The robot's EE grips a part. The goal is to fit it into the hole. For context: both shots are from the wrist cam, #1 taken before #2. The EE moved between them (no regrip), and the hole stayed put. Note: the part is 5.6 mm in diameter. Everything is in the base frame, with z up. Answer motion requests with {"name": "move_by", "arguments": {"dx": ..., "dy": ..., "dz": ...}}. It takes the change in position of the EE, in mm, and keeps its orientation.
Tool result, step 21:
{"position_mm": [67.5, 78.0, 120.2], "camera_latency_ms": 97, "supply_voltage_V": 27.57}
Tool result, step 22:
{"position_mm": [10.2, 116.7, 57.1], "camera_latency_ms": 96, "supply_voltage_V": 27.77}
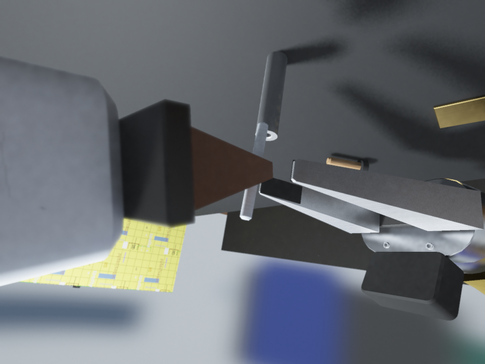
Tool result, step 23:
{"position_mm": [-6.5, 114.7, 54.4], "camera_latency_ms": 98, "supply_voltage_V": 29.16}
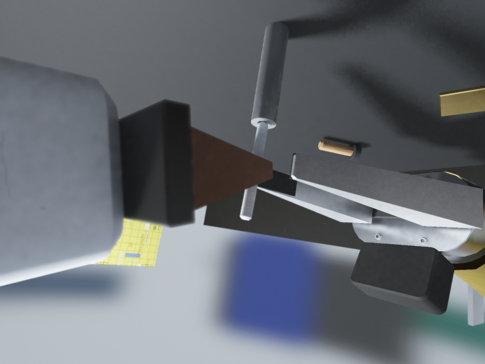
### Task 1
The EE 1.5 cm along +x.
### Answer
{"name": "move_by", "arguments": {"dx": 15.0, "dy": 0.0, "dz": 0.0}}
